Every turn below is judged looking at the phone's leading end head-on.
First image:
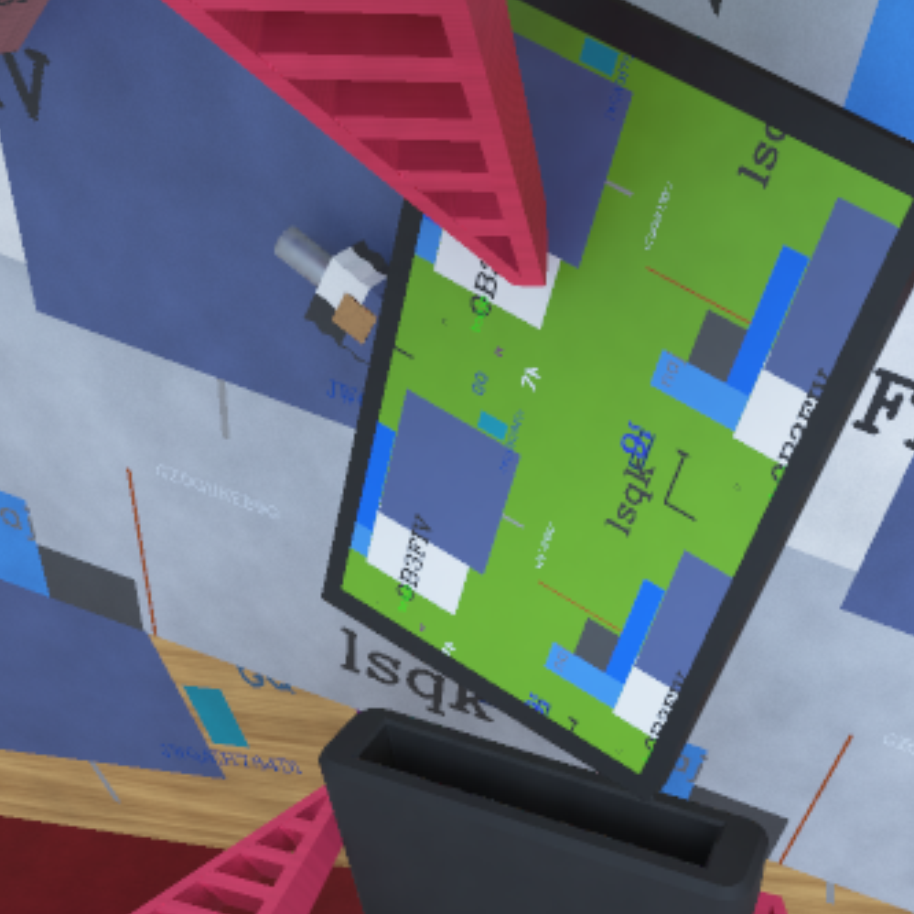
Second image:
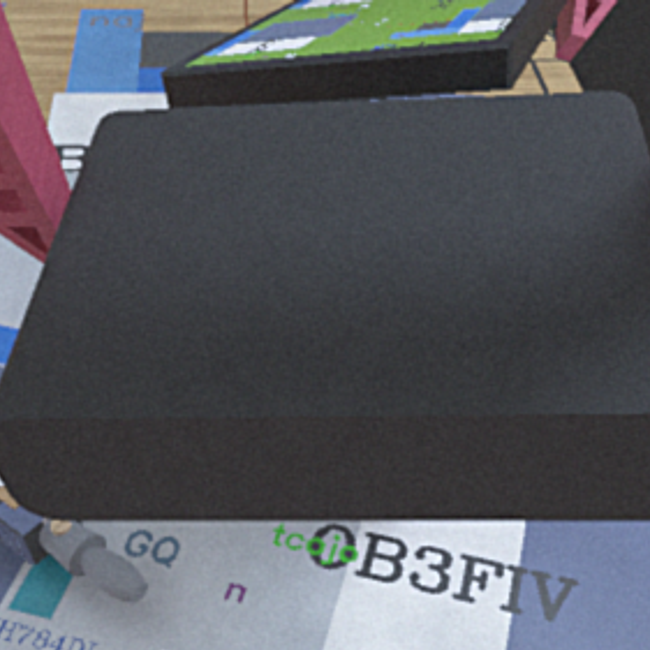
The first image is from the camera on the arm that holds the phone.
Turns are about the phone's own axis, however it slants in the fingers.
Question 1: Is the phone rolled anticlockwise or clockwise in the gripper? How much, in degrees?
22° anticlockwise
